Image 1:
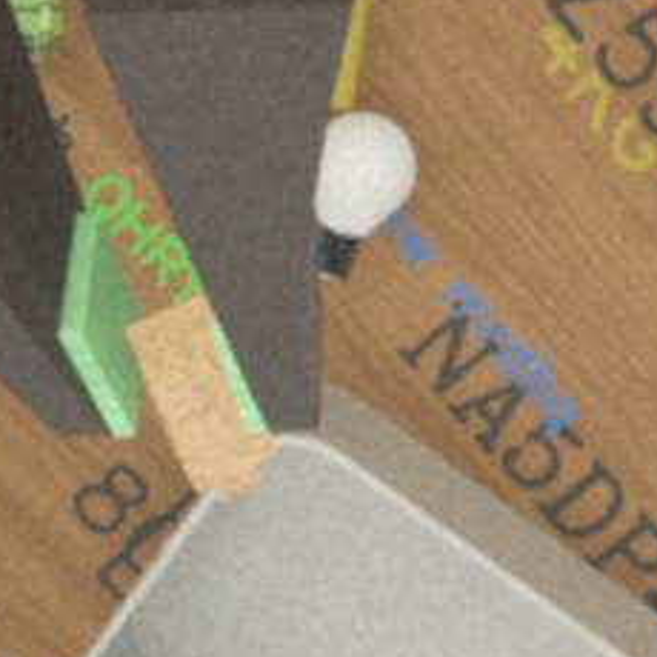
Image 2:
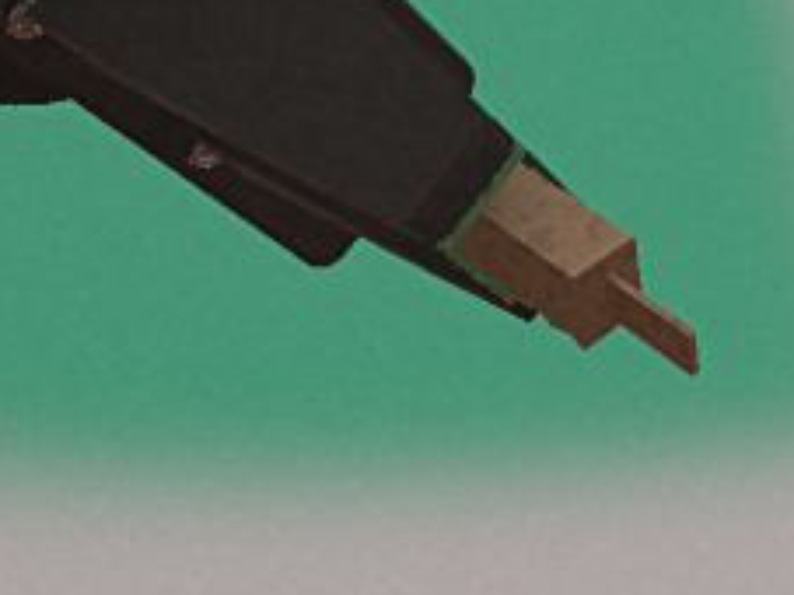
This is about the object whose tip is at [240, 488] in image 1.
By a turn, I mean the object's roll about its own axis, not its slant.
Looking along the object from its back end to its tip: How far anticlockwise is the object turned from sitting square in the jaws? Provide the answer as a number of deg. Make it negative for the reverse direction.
28
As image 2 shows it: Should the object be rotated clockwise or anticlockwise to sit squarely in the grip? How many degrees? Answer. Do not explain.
Anticlockwise, 28°
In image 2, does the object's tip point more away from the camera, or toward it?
Toward
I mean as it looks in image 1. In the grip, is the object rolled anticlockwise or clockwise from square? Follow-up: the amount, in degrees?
Anticlockwise, 28°
